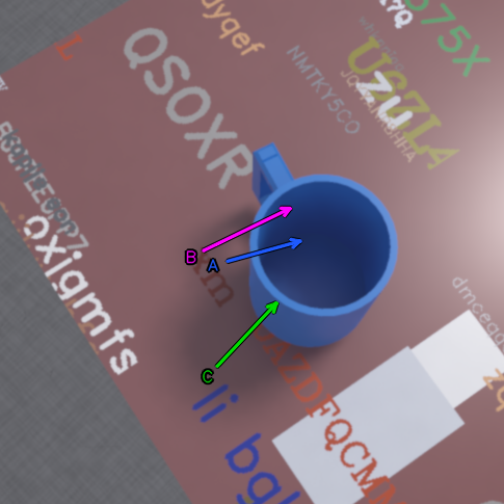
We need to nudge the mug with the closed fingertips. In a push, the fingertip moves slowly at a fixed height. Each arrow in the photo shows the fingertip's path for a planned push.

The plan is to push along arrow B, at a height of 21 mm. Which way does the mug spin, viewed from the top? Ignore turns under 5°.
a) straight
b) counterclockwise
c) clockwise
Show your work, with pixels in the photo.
The push goes from (203, 250) to (290, 208).
In the photo, it goes mostly right.
The center of mass is at (309, 260). Projected to the push's height, it's at (307, 268).
The push's line passes above the center of mass.
Pushing right, above the center of mass, turns it clockwise.
Answer: c
